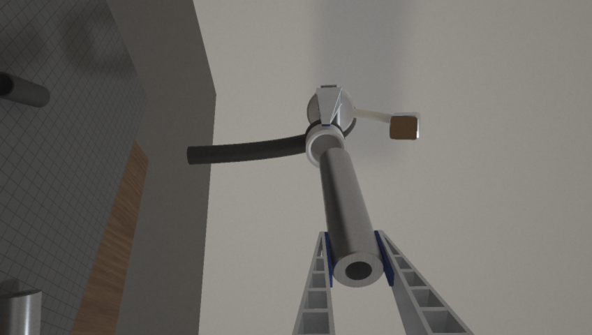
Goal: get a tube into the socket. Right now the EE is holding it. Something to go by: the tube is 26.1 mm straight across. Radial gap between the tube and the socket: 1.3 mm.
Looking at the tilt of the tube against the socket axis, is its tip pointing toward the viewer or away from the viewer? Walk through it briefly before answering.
If it were straight, the tube would be seen about 20° from end-on
It's seen about 30° from end-on
Its tail end leans 30 - 20 = 10° away from the viewer, so its tip points toward the viewer
So: Toward
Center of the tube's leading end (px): (334, 162)
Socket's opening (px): (326, 150)
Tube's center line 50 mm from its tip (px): (342, 198)
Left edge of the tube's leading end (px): (319, 165)
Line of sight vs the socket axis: 17 degrees
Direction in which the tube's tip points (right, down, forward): [0.01, -0.50, 0.86]
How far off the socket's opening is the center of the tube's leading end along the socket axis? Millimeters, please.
Can't tell exactly from this far: probably 10 to 40 mm. A closer look would settle it.
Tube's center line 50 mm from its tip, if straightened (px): (341, 186)
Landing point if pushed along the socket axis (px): (331, 150)
